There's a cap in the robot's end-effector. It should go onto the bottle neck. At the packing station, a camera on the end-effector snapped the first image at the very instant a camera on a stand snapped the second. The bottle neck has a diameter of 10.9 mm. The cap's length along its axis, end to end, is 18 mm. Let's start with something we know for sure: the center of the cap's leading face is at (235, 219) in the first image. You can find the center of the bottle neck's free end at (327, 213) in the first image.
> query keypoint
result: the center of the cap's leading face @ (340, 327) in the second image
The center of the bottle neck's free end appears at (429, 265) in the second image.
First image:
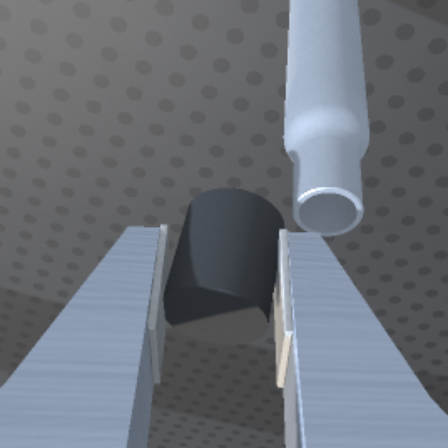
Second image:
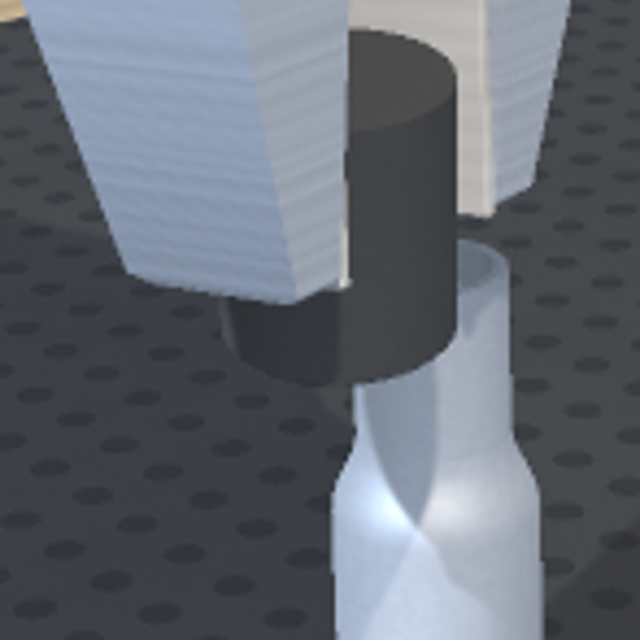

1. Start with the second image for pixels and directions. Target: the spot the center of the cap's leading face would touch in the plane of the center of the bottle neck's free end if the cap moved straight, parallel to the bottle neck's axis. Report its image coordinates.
(340, 342)
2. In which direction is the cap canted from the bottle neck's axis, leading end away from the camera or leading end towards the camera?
away
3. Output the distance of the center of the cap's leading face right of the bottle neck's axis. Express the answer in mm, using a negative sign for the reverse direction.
-6
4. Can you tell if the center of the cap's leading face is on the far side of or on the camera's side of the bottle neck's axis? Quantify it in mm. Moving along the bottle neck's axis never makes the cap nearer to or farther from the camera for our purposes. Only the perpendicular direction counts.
camera's side, 13 mm
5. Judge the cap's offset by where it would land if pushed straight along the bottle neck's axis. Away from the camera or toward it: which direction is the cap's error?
Toward the camera.
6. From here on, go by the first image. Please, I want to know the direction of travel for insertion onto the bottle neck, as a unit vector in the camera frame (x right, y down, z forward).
[0.08, -0.74, 0.67]
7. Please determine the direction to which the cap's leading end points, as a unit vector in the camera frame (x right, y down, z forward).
[0.18, -0.78, 0.60]
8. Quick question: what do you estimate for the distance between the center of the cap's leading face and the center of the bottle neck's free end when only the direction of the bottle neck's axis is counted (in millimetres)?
1 mm
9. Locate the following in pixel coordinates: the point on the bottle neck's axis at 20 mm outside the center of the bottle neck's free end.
(329, 320)
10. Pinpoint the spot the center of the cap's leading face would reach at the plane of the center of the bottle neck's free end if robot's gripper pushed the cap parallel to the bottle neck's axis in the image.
(236, 215)
